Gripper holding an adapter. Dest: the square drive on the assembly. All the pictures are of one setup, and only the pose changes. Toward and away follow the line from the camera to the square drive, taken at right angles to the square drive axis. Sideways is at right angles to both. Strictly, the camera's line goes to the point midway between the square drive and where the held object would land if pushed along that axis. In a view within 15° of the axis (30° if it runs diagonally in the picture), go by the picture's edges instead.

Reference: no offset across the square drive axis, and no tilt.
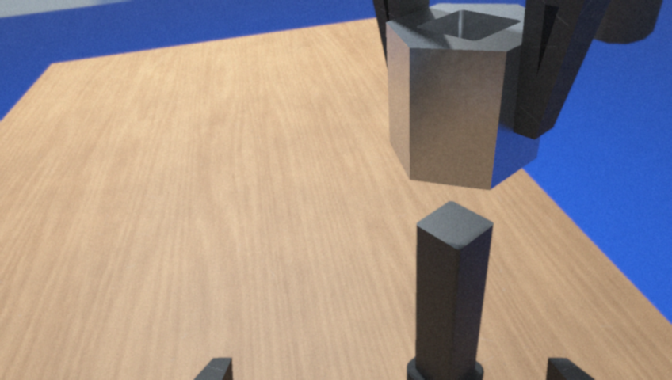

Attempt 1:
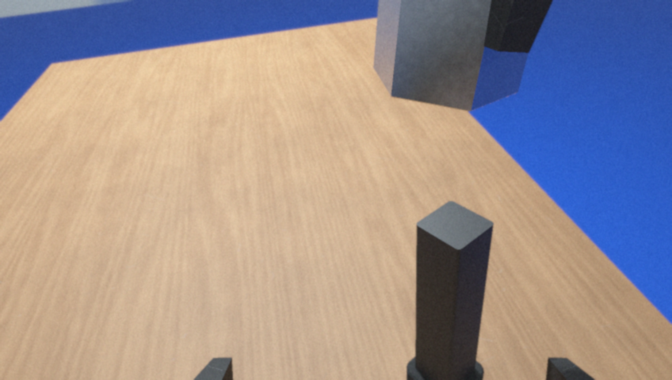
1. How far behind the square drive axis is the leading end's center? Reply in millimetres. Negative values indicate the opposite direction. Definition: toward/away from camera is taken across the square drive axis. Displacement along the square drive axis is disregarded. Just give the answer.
6.9

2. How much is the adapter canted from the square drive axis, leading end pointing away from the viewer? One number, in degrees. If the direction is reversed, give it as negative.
-2

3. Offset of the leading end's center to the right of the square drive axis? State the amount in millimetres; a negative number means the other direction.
-4.1
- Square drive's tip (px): (454, 223)
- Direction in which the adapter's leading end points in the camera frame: [-0.04, 0.82, 0.57]
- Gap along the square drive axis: 31.4 mm

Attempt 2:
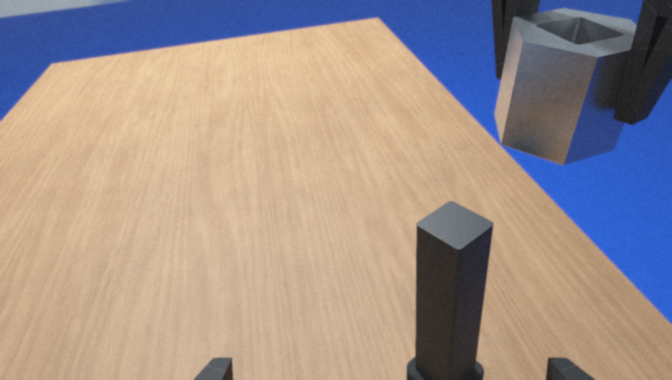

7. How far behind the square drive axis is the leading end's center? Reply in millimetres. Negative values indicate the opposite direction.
28.9

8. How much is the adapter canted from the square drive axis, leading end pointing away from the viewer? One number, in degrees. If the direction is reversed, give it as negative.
2

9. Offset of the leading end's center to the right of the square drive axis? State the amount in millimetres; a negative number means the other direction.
18.6
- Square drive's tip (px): (454, 223)
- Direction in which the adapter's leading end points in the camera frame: [0.03, 0.79, 0.62]
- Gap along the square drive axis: 9.8 mm

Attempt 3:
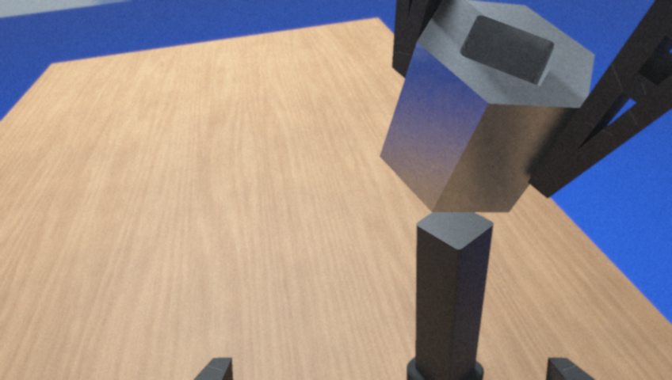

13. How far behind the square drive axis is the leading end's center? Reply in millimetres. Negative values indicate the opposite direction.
-5.6

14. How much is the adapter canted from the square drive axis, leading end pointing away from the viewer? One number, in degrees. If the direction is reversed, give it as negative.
14

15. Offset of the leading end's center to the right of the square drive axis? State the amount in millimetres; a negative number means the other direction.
-1.2
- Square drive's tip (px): (454, 223)
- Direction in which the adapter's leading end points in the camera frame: [-0.16, 0.61, 0.78]
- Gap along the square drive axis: 20.6 mm

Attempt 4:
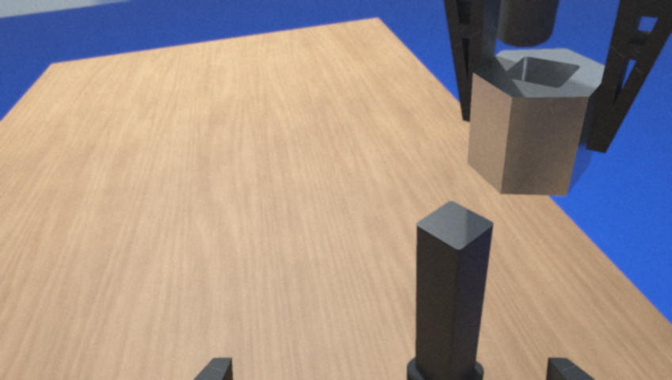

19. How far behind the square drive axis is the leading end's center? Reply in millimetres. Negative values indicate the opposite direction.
25.4

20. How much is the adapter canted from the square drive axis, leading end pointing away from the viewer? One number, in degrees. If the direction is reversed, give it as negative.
2

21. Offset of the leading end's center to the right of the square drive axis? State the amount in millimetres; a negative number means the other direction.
14.8
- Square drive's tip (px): (454, 223)
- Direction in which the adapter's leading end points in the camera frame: [0.10, 0.79, 0.60]
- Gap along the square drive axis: 1.5 mm

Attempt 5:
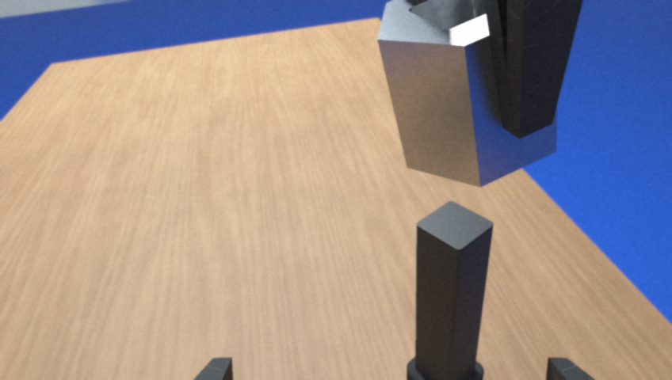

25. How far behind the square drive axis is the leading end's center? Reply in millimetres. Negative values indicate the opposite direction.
-4.4

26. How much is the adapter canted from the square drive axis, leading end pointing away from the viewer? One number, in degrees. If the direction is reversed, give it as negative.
7

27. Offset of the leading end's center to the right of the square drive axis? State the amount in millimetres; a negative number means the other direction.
3.1
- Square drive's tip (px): (454, 223)
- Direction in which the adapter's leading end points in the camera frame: [0.26, 0.74, 0.61]
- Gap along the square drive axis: 25.0 mm

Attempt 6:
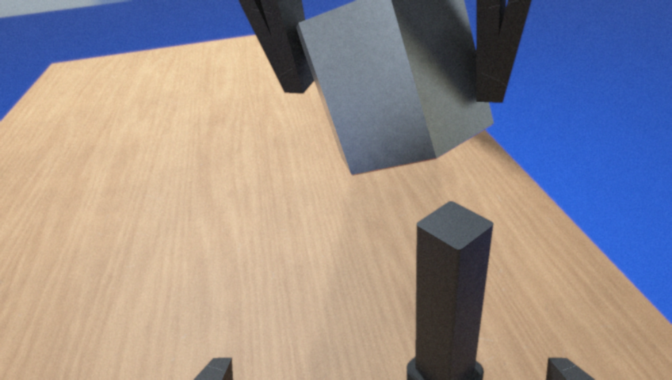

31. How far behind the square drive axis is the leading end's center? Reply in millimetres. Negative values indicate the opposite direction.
-9.9

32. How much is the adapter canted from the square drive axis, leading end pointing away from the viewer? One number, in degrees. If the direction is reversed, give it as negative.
-14

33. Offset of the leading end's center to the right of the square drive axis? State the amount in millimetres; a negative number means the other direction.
-9.0
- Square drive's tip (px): (454, 223)
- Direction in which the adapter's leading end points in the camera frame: [0.32, 0.90, 0.29]
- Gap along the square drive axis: 26.6 mm

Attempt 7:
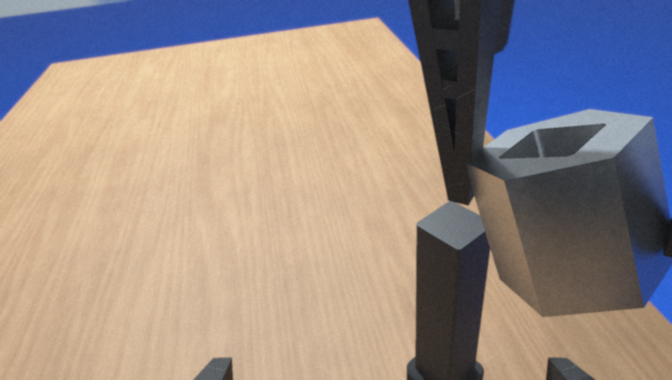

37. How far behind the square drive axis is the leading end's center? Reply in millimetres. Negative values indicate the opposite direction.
-13.1

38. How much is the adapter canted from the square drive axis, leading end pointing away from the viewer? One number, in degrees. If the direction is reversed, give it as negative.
-10

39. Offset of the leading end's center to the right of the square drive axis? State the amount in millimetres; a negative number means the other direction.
25.4
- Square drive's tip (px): (454, 223)
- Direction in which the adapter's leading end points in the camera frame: [0.35, 0.89, 0.29]
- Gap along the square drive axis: 5.0 mm
